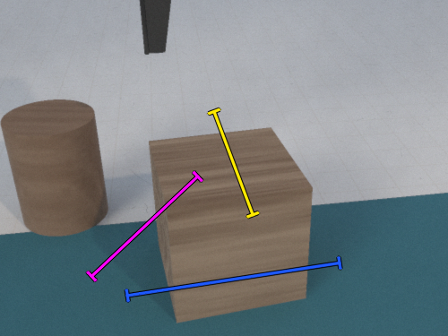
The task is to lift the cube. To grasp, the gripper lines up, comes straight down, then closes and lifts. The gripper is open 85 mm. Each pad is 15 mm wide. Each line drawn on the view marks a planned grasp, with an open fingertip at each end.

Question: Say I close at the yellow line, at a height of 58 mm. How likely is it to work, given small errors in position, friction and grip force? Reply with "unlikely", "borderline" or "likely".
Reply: unlikely
